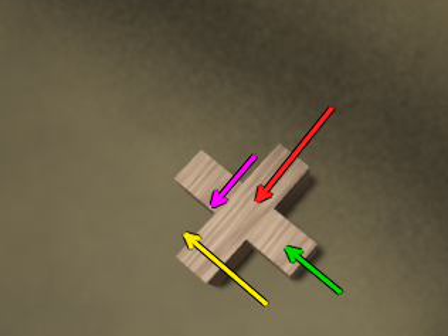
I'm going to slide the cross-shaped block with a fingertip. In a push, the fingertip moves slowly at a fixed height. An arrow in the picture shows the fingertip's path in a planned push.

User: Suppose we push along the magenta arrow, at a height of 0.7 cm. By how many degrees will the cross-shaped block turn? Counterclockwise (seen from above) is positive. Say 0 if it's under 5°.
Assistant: 28
